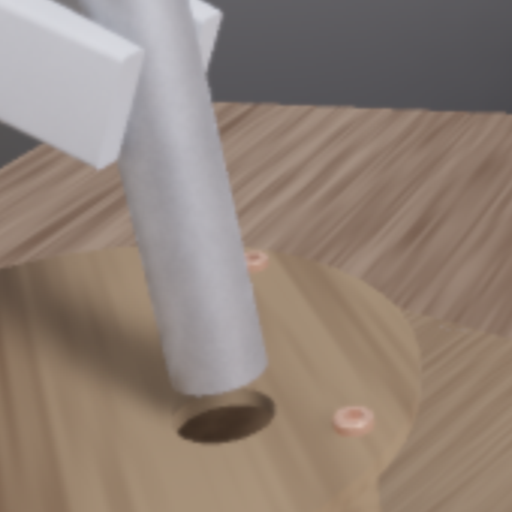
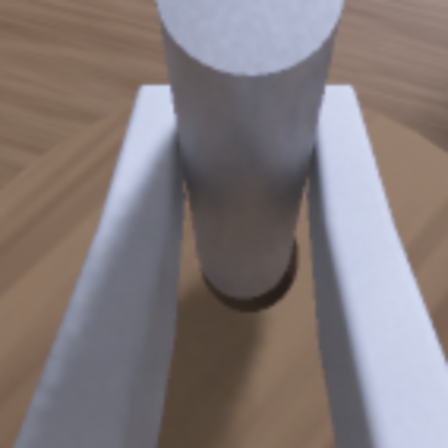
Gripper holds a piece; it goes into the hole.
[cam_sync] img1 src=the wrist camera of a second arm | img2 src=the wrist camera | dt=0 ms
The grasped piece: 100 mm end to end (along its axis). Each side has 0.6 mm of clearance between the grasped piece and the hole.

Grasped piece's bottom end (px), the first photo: (219, 371)
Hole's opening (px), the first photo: (224, 415)
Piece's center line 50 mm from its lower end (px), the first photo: (152, 80)
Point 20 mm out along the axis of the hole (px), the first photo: (207, 307)
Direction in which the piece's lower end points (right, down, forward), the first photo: [0.16, 0.93, 0.33]
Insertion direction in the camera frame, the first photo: [0.09, 0.92, 0.37]
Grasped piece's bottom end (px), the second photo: (243, 242)
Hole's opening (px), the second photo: (249, 254)
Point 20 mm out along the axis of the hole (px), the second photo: (251, 215)
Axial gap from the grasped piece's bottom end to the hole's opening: 7.8 mm
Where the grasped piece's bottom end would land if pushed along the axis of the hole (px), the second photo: (243, 256)
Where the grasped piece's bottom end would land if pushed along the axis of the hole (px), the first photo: (225, 412)

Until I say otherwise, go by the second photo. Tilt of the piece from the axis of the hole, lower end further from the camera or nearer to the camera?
Further

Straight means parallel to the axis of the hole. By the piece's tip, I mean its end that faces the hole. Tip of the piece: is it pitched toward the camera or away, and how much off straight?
Away, 5°
